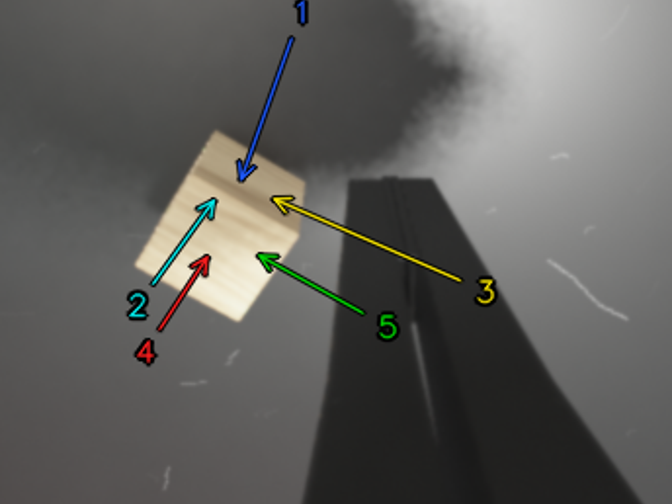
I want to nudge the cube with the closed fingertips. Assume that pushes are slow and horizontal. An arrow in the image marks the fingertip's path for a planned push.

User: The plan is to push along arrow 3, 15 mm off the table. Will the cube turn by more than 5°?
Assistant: Yes
